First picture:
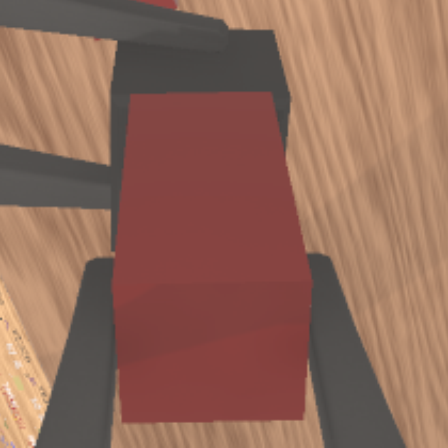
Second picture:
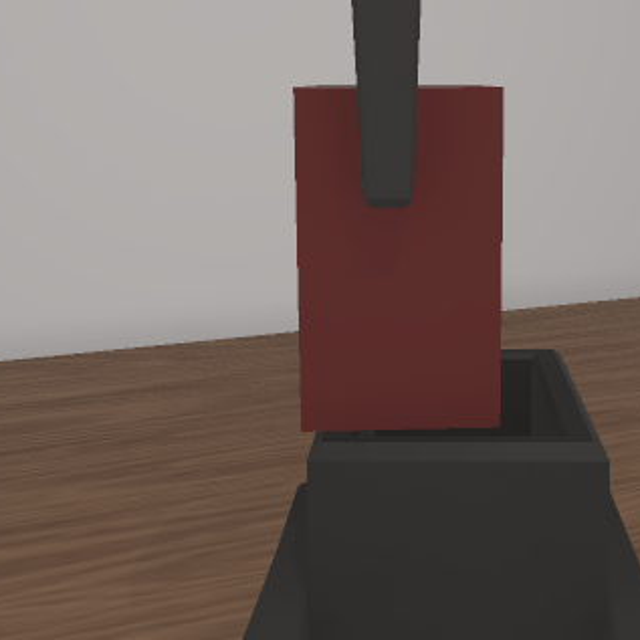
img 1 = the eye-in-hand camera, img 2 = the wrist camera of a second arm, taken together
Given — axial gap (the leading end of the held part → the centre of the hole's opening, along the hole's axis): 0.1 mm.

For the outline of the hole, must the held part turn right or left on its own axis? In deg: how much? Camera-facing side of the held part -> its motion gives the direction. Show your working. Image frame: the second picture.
Across its tip, its midline runs from (313,388) to (487,384)
Matched to the hole, that would run from (313,386) to (488,386)
So it's rolled about 3° right
Answer: 3° left

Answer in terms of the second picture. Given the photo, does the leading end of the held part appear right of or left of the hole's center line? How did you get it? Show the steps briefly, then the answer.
Tip at (401,386), hole at (455,388)
Gap along the axis ≈ 0.1 mm
Pushed straight in, it lands at (401,387)
Its miss has a component of 54.5 px left
Scale that way ≈ 5.75 px/mm
Offset = 54.5 / 5.75 = 9.5 mm
Answer: Left

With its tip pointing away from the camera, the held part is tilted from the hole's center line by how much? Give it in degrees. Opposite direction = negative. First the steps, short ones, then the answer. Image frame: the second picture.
If it were straight, the held part would be seen about 66° from end-on
It's seen about 66° from end-on
Its back end leans 66 - 66 = 0°
Answer: 0

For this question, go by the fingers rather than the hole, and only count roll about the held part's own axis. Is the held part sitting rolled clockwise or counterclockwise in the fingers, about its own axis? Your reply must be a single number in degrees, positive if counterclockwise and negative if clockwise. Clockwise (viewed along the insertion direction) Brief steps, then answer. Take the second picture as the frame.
Across its tip, its midline runs from (313,388) to (487,384)
Square in the fingers, that would run from (313,388) to (487,384)
So it's rolled about 0°
Answer: 0
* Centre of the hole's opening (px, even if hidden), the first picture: (197,184)
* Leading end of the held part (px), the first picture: (201,150)
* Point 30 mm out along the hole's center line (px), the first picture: (201,289)
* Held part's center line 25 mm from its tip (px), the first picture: (205,232)
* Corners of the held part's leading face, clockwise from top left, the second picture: (322,354), (478,351), (499,427), (301,431)
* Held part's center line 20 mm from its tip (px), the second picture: (400,274)
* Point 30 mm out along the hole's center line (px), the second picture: (456,218)
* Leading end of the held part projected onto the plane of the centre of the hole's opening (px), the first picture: (201,150)
